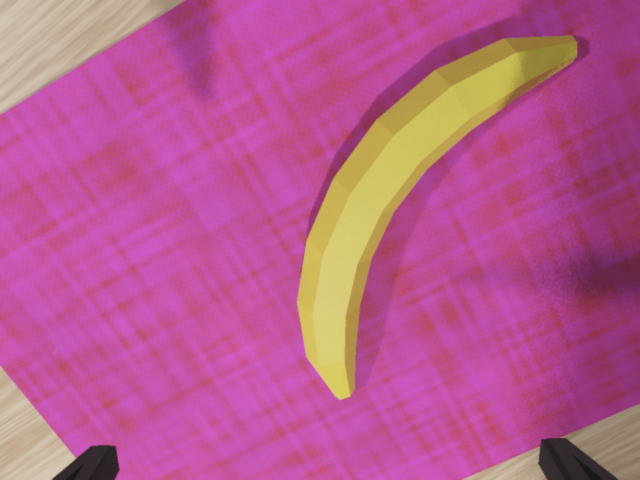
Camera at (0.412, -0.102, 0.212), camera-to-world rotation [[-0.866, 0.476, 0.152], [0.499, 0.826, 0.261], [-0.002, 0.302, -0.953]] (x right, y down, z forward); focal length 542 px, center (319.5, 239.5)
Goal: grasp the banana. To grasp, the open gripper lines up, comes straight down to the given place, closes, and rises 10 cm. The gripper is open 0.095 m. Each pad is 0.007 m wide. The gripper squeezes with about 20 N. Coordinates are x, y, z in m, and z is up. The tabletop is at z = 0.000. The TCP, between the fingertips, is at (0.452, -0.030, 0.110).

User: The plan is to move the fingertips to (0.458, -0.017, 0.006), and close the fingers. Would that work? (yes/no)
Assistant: yes
